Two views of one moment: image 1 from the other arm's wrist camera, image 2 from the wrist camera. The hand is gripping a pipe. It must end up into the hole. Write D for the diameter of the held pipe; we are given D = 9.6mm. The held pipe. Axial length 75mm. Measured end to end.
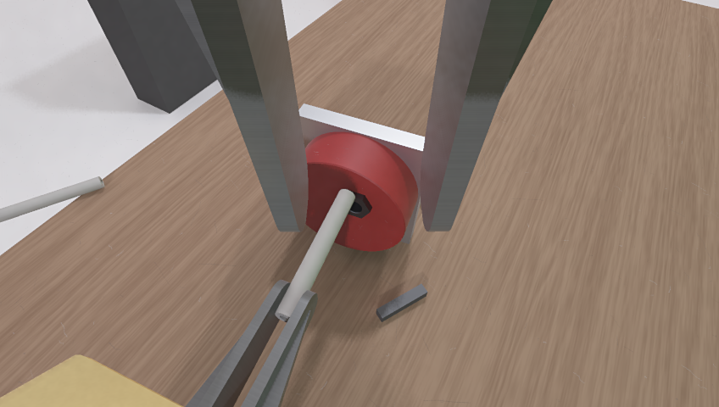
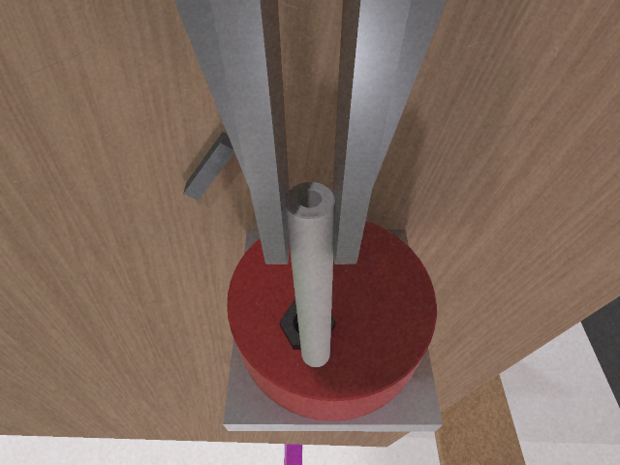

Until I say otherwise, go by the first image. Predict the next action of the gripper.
Move the pipe 6 mm right and 12 mm farther from the camera. Then guide it straight in.
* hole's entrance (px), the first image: [353, 207]
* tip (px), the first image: [347, 195]
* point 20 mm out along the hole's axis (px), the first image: [340, 233]
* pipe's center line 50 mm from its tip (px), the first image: [308, 270]
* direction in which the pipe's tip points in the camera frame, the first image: [0.35, -0.74, 0.58]
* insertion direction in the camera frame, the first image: [0.37, -0.73, 0.58]
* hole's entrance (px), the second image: [307, 321]
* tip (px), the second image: [315, 353]
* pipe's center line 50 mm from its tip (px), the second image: [312, 272]
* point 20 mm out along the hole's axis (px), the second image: [306, 294]
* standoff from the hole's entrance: 3 mm
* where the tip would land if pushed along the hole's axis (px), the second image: [315, 356]
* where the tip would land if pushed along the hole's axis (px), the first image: [349, 191]
